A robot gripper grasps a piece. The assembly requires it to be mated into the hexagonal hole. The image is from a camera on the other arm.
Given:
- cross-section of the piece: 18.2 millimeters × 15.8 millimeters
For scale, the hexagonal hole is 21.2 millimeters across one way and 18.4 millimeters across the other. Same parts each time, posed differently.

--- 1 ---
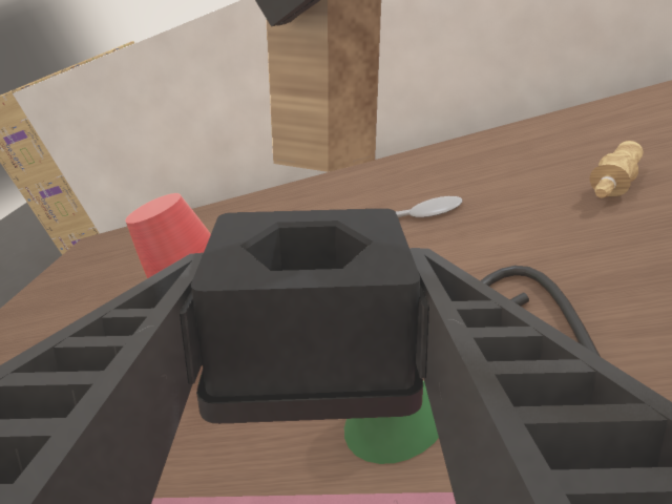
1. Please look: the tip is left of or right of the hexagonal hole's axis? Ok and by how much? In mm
Right, 3.0 mm
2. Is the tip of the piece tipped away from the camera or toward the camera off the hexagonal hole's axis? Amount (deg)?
Away, 3 degrees

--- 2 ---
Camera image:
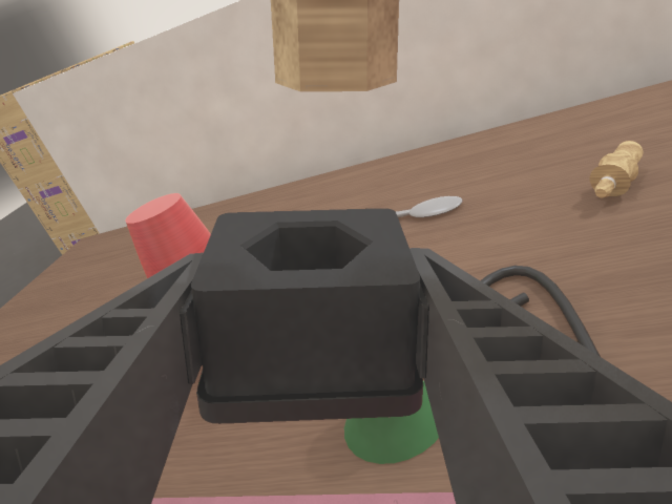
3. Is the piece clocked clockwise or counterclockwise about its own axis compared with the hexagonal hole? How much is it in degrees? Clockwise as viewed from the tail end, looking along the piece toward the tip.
Clockwise, 5 degrees
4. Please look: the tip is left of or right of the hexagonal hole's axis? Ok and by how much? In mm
Right, 5.4 mm
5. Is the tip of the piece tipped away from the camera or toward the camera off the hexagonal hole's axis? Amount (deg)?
0 degrees

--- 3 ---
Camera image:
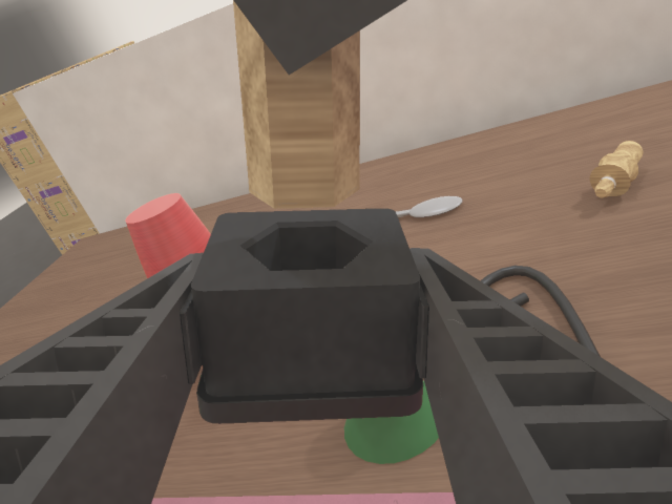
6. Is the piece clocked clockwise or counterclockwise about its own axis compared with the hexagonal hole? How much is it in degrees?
0 degrees
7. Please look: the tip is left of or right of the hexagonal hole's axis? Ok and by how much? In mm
0.0 mm
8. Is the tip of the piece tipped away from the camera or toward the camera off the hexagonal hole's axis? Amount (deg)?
0 degrees

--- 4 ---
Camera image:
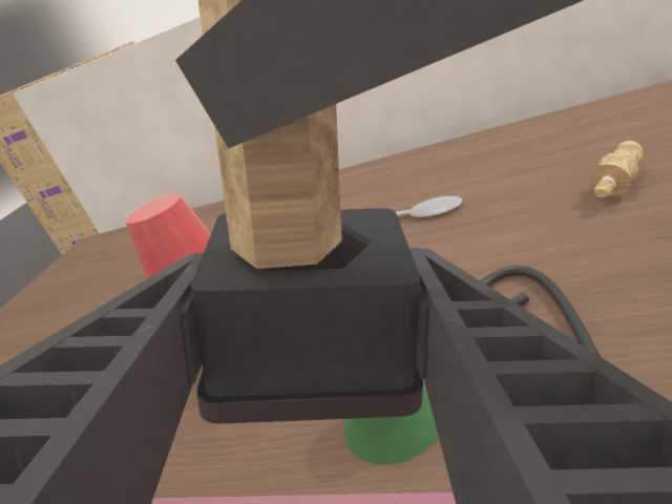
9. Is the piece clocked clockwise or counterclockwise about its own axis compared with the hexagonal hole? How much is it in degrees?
Counterclockwise, 3 degrees
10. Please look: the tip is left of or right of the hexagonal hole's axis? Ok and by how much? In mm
Left, 3.4 mm
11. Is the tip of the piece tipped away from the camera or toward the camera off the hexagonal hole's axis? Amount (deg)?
0 degrees

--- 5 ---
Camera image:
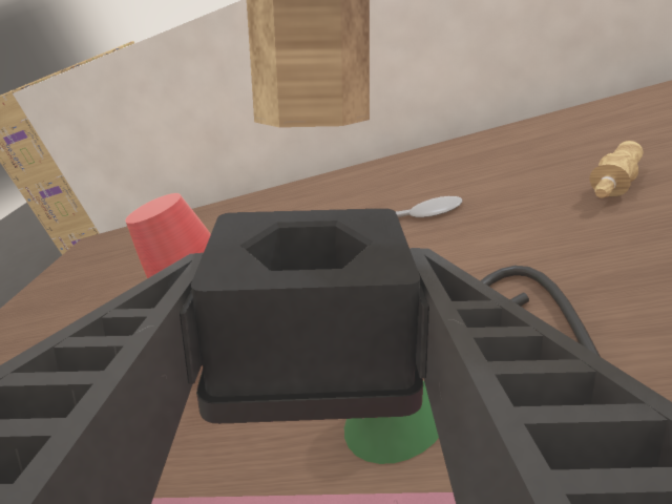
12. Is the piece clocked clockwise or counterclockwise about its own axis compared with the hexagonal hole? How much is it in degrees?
Clockwise, 1 degree
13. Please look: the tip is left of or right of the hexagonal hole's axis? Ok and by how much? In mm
Right, 1.6 mm
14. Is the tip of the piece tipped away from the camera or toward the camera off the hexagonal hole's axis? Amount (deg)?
Toward, 6 degrees

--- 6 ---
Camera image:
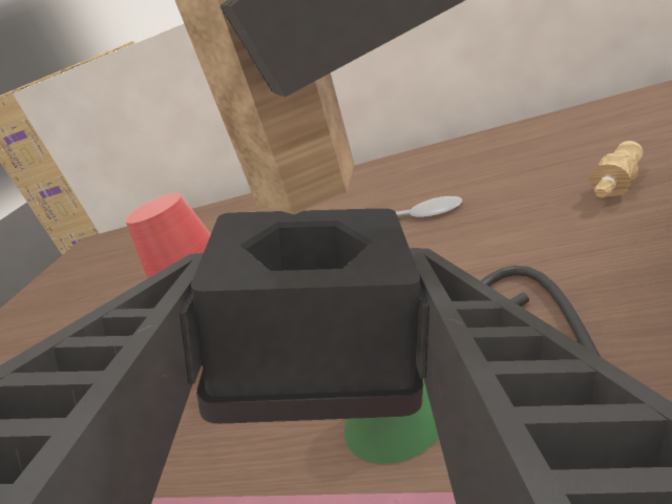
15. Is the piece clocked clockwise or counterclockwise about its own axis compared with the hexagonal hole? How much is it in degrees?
Counterclockwise, 16 degrees
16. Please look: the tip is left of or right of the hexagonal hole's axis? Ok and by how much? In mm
Right, 0.3 mm
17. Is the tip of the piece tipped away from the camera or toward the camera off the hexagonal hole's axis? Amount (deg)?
Away, 11 degrees

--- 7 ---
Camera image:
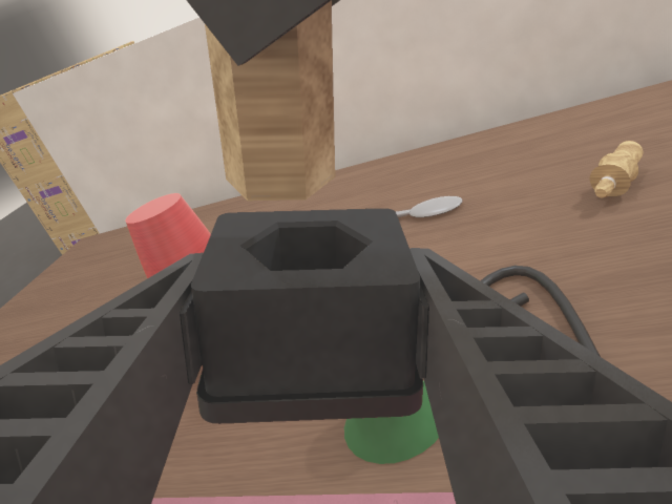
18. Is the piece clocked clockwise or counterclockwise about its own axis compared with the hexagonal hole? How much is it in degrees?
Clockwise, 2 degrees
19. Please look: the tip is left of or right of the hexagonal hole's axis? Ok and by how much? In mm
Left, 3.9 mm
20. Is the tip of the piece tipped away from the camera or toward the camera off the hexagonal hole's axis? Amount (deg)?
Away, 7 degrees

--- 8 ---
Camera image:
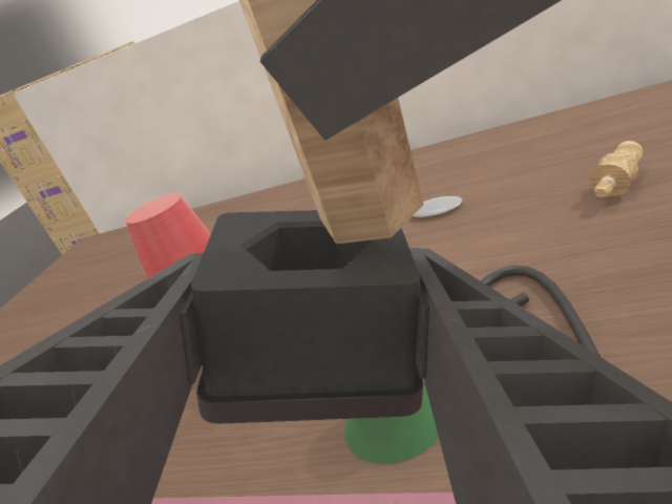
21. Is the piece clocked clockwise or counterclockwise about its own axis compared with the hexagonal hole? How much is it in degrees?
Clockwise, 15 degrees
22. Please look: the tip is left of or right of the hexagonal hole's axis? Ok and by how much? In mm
Right, 11.0 mm
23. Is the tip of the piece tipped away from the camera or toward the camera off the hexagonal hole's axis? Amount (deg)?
Away, 11 degrees
